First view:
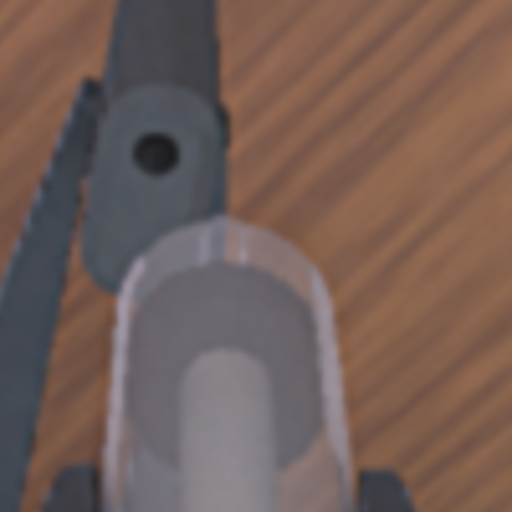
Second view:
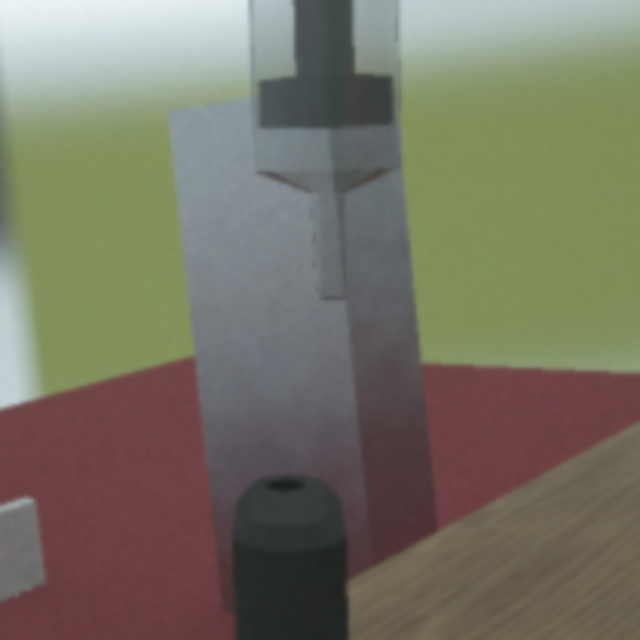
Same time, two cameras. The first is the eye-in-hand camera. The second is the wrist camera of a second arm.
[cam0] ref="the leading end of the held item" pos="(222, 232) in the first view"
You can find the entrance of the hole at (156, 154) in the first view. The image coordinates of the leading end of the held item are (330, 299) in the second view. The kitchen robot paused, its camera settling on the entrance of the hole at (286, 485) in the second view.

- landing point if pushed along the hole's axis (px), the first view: (221, 132)
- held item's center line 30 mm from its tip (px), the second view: (324, 69)
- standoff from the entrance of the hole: 23.6 mm
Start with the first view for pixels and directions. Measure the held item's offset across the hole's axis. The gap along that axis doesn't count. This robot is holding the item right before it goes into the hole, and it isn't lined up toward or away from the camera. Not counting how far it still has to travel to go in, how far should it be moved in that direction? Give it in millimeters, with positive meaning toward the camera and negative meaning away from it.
-2.8 mm
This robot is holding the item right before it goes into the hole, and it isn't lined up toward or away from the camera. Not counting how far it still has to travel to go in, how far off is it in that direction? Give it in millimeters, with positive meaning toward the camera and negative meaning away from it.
+2.8 mm
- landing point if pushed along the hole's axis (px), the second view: (335, 476)
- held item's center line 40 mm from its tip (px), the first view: (227, 469)
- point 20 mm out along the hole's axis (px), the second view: (281, 331)
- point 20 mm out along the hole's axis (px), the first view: (151, 238)
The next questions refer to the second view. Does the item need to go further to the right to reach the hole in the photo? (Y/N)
N
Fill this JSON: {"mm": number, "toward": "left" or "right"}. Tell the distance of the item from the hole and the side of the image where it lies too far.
{"mm": 6.5, "toward": "right"}
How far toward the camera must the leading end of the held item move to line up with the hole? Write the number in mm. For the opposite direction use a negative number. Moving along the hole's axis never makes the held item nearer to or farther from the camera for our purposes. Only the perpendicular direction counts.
4.1
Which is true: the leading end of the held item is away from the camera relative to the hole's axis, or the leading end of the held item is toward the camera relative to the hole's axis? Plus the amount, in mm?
away, 4.1 mm
